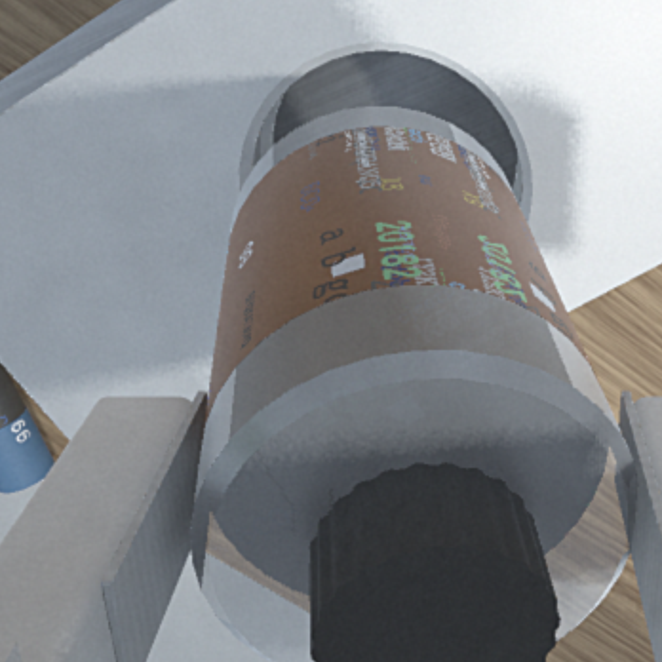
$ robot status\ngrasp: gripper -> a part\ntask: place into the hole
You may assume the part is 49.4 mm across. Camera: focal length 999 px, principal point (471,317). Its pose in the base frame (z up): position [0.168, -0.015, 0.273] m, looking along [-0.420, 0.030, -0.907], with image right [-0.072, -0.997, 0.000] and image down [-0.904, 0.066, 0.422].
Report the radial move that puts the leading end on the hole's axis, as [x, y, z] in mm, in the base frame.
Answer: [3.8, -0.7, 0.0]

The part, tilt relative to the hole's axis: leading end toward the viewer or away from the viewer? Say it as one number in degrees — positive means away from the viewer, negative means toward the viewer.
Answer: -4

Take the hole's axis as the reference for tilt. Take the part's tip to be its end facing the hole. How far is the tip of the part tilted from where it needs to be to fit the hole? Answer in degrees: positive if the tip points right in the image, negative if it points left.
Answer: -10°

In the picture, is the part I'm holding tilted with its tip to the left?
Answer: Yes

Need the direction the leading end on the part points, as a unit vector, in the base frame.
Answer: [0.11, 0.14, -0.98]

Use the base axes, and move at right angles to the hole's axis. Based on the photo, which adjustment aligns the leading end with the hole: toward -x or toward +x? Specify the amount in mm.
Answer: +x, 3.8 mm

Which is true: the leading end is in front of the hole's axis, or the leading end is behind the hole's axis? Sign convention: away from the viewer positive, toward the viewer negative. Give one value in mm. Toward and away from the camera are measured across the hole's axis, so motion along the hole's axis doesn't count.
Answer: 3.8

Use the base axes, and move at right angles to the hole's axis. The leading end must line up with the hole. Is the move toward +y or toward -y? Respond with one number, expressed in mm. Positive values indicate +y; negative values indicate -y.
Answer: -0.7

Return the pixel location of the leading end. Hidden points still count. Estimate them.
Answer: (377,240)

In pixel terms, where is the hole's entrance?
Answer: (386,192)

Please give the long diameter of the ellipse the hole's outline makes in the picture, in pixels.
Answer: 276 px

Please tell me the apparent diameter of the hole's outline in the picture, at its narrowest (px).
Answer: 260 px

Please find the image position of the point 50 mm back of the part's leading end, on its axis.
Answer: (403,410)

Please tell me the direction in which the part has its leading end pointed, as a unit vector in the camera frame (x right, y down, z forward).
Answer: [-0.15, -0.51, 0.85]

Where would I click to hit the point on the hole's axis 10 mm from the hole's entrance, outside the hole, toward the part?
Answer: (381,209)

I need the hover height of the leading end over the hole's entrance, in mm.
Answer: 15.2 mm

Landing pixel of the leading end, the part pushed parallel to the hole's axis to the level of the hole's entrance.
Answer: (384,211)
